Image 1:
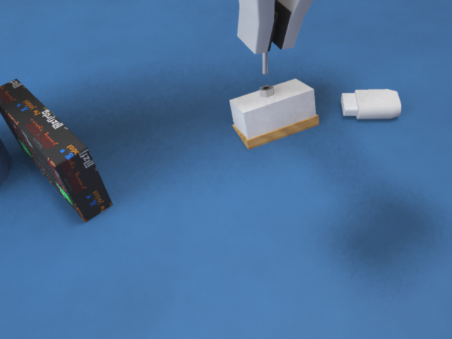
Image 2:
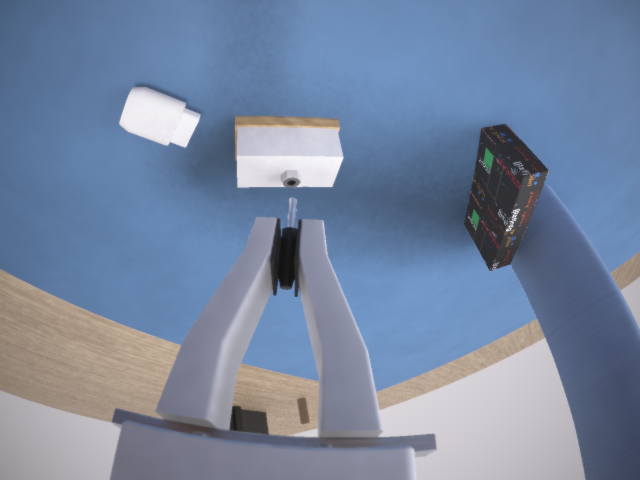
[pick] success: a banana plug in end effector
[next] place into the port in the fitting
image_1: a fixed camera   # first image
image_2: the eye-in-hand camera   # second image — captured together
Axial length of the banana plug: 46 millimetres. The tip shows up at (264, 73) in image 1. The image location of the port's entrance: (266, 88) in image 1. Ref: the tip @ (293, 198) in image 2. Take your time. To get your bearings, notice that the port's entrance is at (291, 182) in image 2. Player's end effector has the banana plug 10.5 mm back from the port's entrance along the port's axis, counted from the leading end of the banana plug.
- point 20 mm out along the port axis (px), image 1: (262, 60)
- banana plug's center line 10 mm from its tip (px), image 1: (264, 59)
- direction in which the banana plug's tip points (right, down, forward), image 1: [0.04, 0.88, 0.47]
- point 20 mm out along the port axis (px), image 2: (294, 215)
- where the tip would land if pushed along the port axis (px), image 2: (291, 182)
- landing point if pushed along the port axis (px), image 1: (266, 88)
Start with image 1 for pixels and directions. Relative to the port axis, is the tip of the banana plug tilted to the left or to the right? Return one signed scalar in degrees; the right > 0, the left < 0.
-8
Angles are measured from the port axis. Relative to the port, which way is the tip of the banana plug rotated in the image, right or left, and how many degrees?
Left, 8 degrees
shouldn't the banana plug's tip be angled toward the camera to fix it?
no
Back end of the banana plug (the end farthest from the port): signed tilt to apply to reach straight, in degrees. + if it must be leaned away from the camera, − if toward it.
-5°
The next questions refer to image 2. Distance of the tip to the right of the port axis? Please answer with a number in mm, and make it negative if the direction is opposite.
0.1
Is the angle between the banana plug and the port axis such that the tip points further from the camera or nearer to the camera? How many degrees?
0°
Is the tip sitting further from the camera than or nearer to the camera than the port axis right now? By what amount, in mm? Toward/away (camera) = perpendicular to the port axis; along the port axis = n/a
nearer, 0.6 mm
